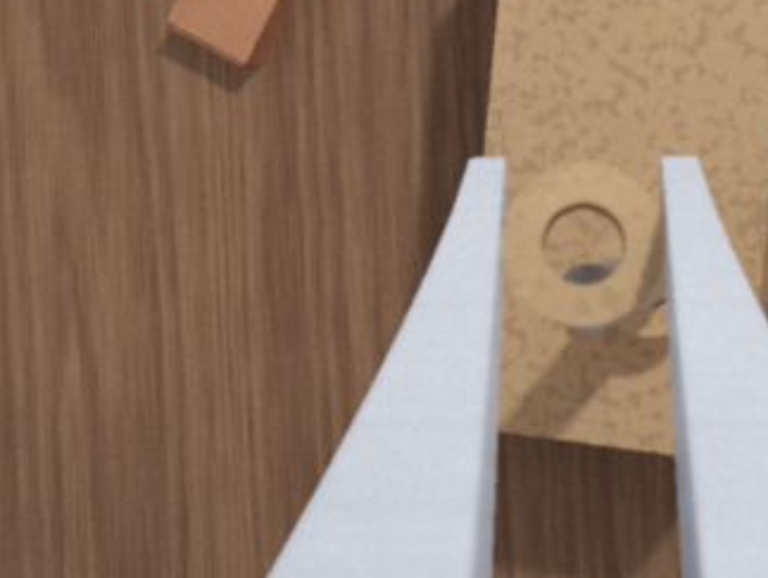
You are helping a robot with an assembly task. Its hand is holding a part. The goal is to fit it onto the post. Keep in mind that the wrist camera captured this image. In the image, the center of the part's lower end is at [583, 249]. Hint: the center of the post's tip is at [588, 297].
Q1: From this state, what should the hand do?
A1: Tilt the part's back end 11° left and 6° down in the image, pivoting on its leading end. Move the part 1.5 mm left and 5.5 mm down in the image. Then push it straight on.

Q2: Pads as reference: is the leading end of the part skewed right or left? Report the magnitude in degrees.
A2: 0°
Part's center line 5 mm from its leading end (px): [583, 245]
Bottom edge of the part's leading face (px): [583, 327]
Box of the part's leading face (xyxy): [505, 171, 661, 327]
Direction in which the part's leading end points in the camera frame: [0.03, 0.13, 0.99]
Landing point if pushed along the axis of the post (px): [602, 245]
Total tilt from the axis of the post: 13°
